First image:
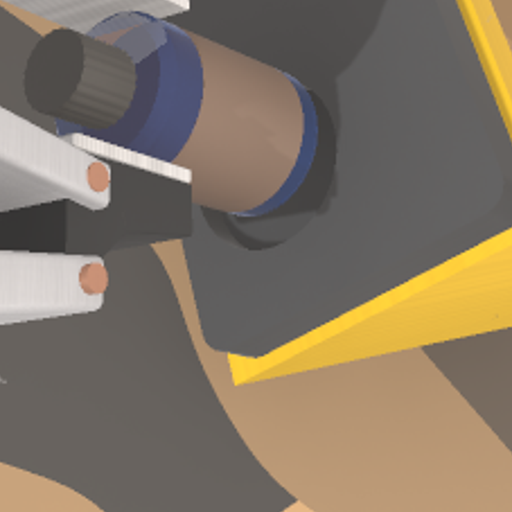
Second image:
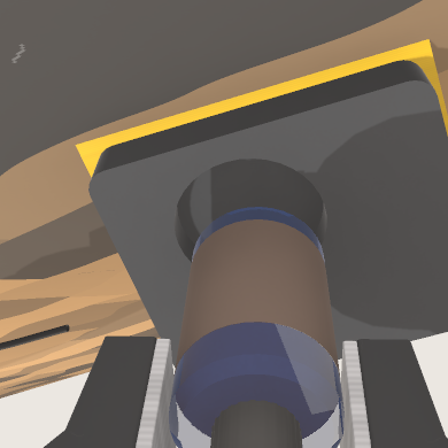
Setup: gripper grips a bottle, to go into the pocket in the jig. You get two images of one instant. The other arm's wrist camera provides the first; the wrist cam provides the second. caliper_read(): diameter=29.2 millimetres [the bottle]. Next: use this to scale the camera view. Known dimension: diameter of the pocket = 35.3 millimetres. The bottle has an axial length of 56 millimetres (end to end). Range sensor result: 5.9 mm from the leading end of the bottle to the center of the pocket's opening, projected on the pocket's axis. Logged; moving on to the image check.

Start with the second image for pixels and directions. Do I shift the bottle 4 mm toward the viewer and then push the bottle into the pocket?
Yes. It's already straight, so go ahead.
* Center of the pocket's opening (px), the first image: x=263, y=163
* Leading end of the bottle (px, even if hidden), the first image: x=263, y=144
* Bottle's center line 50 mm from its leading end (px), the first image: x=78, y=78
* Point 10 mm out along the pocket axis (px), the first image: x=233, y=151
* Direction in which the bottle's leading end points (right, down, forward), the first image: [0.61, 0.27, 0.74]
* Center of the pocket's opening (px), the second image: x=250, y=224
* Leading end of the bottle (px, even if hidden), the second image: x=258, y=256
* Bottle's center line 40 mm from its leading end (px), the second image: x=256, y=414
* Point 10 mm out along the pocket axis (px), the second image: x=251, y=253
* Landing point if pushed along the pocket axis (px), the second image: x=257, y=239
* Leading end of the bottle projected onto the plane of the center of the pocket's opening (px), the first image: x=281, y=151
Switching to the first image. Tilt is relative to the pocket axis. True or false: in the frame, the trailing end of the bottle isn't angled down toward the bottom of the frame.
False
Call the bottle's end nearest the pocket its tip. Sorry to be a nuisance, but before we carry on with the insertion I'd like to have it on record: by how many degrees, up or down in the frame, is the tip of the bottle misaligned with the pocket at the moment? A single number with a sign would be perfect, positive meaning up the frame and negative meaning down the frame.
+2.0°
